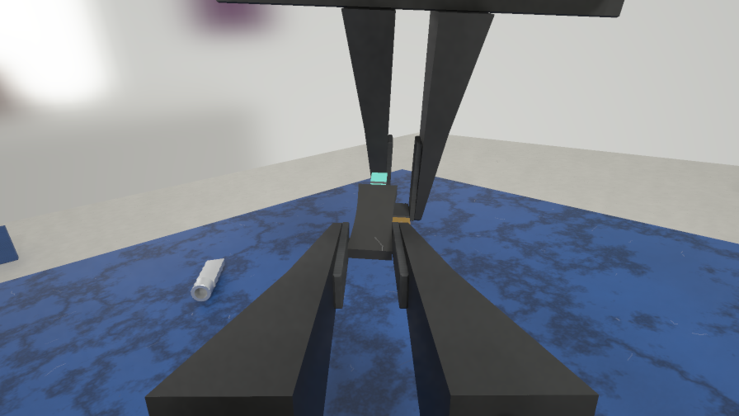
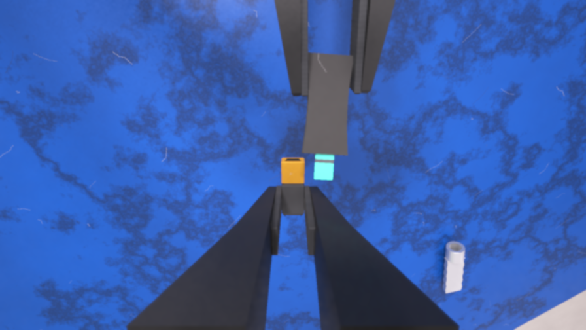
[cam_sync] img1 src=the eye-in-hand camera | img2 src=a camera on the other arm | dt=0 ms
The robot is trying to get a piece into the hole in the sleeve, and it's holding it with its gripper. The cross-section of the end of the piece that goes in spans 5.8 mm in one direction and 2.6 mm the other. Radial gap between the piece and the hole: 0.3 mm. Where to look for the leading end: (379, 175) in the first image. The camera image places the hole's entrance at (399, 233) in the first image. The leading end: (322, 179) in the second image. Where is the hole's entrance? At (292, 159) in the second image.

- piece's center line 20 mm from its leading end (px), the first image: (374, 212)
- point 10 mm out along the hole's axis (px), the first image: (400, 247)
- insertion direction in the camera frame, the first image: [0.04, -0.46, 0.89]
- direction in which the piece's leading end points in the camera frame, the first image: [0.10, -0.70, 0.71]
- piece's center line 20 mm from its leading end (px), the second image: (326, 115)
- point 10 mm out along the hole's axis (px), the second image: (292, 135)
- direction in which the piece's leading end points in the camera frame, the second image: [-0.06, 1.00, 0.03]
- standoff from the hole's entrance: 2 mm
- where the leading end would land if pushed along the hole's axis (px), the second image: (322, 185)
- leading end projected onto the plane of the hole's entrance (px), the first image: (379, 173)
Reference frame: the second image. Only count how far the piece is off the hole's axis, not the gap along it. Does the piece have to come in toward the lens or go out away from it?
out
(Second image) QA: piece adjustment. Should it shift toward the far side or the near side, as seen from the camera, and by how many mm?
Far side, 26 mm
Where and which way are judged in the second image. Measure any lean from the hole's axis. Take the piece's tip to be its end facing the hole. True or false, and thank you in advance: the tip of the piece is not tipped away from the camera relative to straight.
True
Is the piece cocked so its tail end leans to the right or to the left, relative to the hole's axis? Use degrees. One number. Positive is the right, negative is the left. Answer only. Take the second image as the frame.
2
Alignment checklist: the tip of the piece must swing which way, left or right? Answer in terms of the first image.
left
